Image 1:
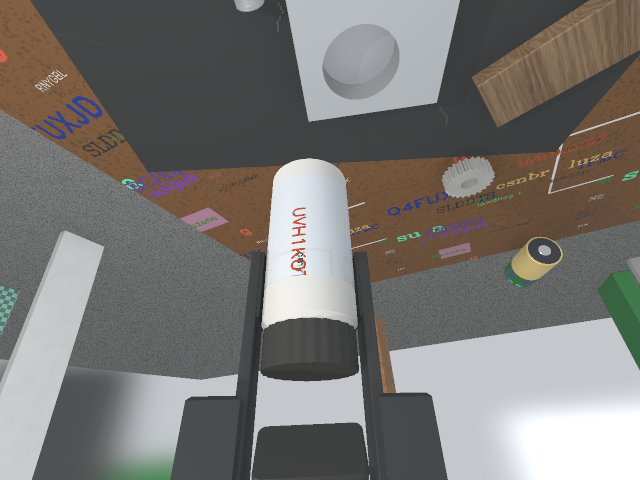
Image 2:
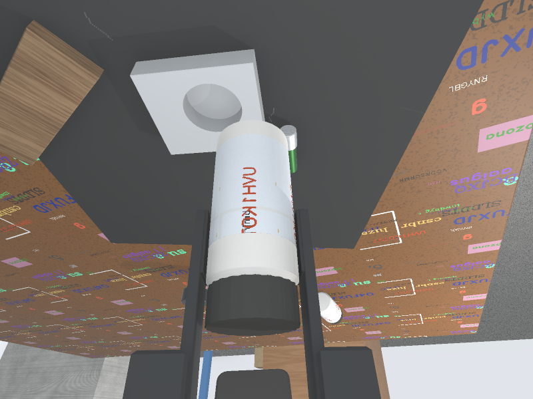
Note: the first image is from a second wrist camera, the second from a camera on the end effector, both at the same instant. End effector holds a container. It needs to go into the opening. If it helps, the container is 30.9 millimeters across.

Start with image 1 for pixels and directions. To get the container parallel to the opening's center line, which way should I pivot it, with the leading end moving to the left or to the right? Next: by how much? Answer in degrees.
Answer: left, 2 degrees

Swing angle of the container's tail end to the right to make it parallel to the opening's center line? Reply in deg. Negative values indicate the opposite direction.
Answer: 2

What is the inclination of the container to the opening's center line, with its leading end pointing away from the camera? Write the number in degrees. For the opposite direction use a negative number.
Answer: 3

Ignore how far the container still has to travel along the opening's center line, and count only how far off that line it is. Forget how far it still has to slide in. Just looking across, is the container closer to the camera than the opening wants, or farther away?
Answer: farther away
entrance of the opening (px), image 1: [360, 65]
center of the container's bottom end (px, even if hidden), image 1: [309, 182]
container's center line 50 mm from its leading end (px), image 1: [309, 289]
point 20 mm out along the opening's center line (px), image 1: [367, 93]
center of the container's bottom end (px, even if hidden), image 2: [252, 142]
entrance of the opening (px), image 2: [212, 109]
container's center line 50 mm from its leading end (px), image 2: [252, 247]
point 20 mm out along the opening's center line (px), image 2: [208, 132]
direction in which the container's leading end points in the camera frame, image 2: [-0.02, -0.84, 0.54]
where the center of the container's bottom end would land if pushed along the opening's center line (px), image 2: [256, 78]
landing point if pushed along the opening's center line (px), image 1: [304, 108]

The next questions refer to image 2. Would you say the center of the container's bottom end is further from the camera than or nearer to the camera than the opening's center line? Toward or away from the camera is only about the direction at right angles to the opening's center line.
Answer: nearer

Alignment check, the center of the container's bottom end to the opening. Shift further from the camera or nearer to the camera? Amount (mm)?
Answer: further, 25.5 mm
